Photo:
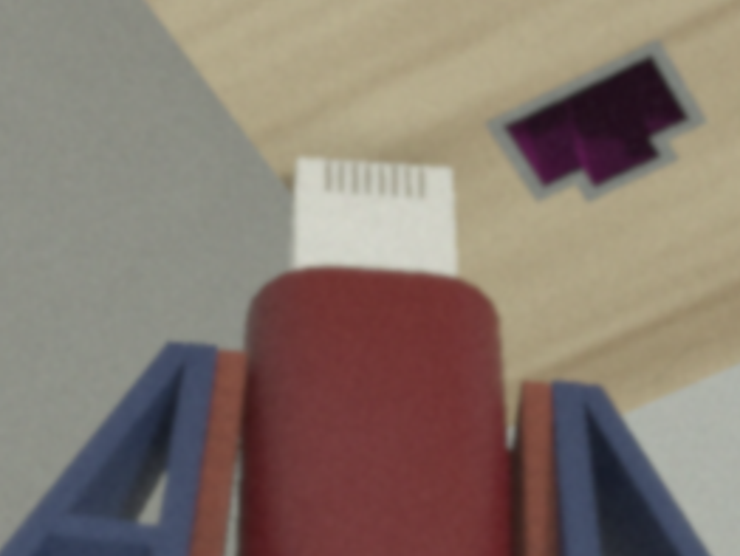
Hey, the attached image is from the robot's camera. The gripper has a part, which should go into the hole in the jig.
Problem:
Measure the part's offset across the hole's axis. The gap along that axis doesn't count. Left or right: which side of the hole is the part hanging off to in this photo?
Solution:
left

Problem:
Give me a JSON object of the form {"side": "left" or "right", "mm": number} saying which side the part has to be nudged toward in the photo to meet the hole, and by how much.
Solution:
{"side": "right", "mm": 17.8}

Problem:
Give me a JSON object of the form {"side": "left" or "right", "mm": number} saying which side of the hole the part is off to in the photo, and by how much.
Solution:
{"side": "left", "mm": 17.8}

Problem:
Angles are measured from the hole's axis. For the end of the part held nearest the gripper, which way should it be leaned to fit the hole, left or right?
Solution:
right

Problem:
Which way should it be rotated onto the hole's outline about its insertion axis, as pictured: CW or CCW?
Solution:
CCW

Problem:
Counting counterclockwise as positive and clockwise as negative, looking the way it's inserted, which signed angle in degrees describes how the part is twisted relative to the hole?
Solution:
-34°
